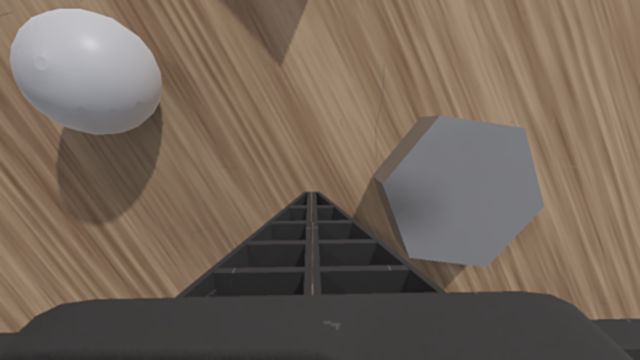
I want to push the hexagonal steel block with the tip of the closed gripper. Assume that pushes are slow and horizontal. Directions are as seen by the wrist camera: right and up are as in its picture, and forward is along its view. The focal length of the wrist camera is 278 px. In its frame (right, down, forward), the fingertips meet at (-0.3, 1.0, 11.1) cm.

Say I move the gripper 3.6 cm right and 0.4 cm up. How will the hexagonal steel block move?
It slides along with almost no turn.
